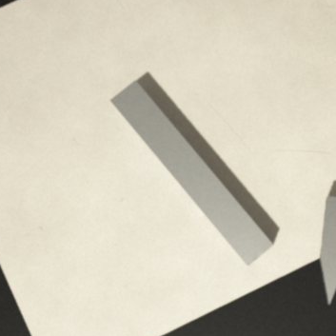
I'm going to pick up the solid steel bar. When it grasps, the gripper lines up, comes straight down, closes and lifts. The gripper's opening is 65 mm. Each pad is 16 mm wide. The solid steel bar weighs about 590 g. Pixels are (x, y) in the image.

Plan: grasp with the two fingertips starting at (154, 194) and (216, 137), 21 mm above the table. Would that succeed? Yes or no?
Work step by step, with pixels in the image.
Way in: clear.
Between the pads: nothing. They close 4 mm short of it.
Answer: No
